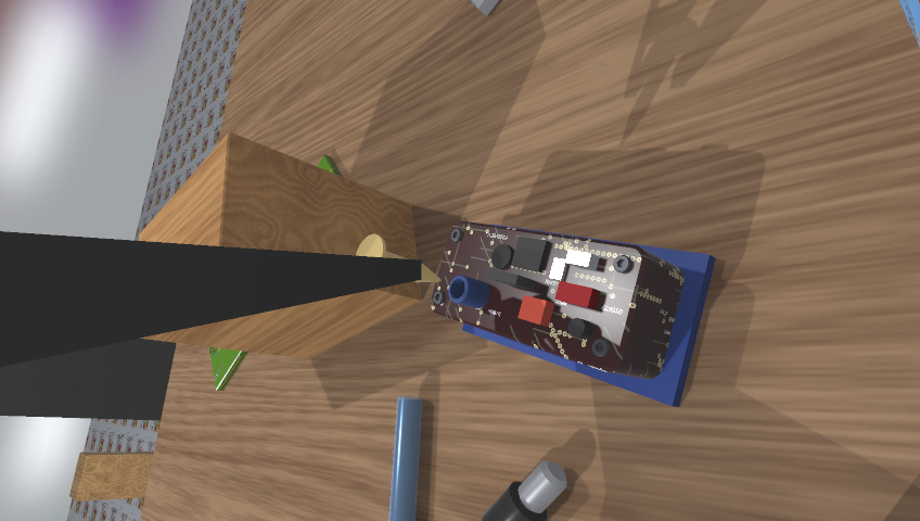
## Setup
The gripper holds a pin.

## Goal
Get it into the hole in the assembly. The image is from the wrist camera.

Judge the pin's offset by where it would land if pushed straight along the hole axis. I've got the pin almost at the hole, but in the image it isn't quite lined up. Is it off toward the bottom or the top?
top
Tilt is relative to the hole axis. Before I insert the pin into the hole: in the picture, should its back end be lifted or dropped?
Dropped
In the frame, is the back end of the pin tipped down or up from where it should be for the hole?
up
